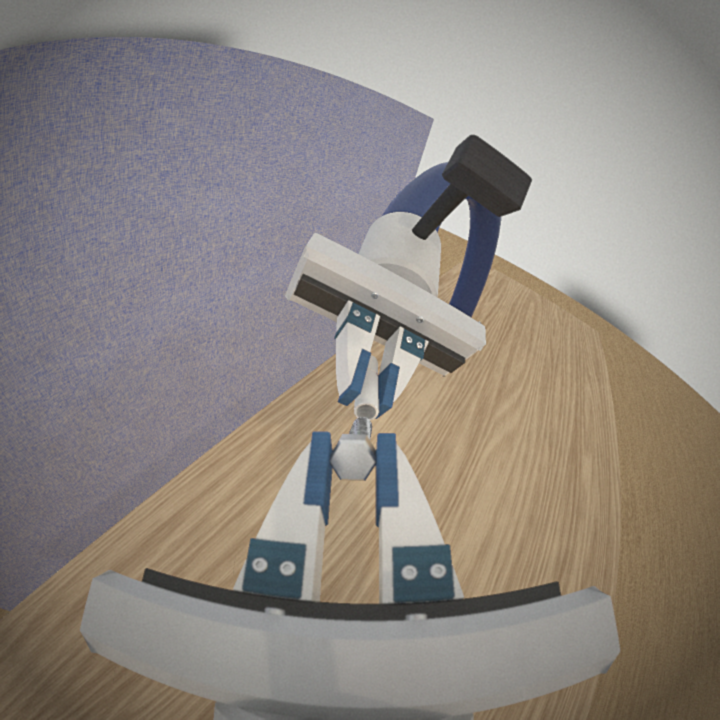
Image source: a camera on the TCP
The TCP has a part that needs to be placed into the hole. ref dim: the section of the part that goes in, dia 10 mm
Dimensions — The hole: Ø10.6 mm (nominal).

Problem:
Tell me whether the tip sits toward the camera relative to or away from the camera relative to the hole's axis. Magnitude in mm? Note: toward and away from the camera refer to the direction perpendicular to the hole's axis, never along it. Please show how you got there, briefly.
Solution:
Tip at (362, 425), hole at (366, 412)
Gap along the axis ≈ 12.1 mm
Pushed straight in, it lands at (363, 410)
Its miss has a component of 1.8 px toward the camera
Scale that way ≈ 1.42 px/mm
Offset = 1.8 / 1.42 = 1.3 mm
=> toward, 1.3 mm
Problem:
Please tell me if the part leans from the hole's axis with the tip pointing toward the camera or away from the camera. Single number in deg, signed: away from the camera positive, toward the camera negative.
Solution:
29
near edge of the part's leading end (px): (363, 416)
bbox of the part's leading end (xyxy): [353, 416, 371, 434]
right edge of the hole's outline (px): (376, 412)
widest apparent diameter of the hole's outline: 20 px
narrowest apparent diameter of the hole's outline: 15 px
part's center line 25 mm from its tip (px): (358, 439)
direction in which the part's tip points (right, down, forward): [0.08, -0.05, 1.00]
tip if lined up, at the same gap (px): (365, 427)
